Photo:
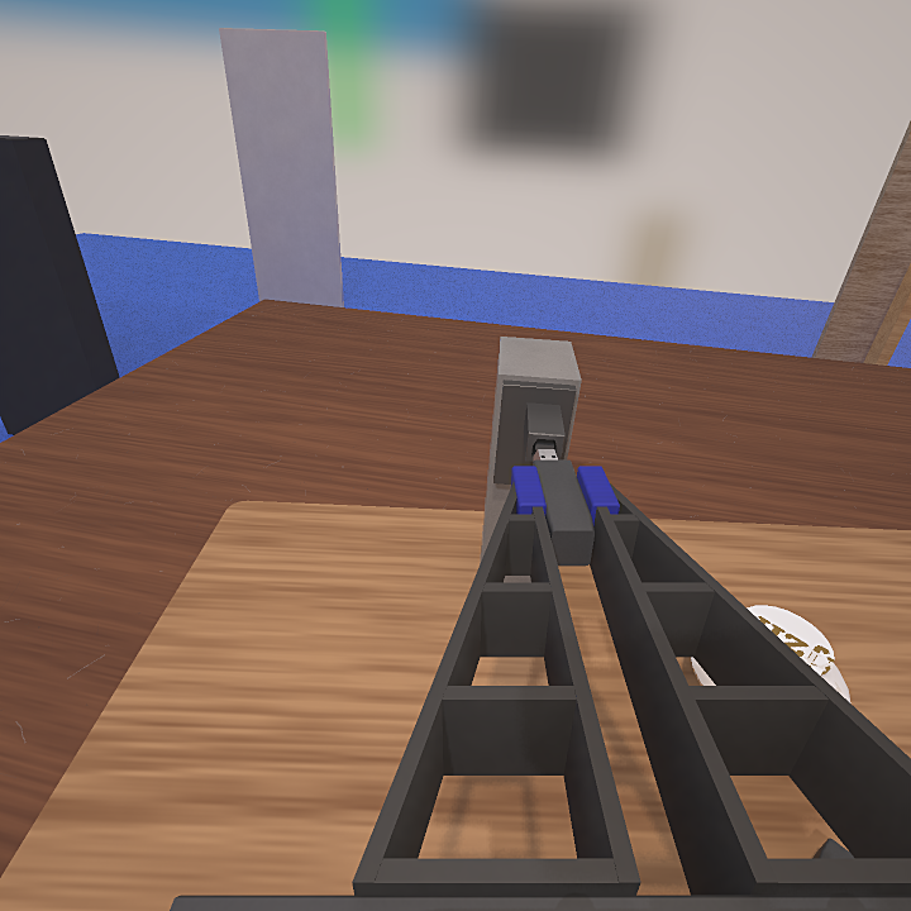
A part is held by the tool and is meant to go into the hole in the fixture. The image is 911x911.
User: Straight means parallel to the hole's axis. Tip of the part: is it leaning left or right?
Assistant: Left.
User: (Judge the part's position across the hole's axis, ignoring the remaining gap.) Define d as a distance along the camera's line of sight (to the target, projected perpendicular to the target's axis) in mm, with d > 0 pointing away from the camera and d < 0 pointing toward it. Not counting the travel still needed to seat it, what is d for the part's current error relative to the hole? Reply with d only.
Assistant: 1.0
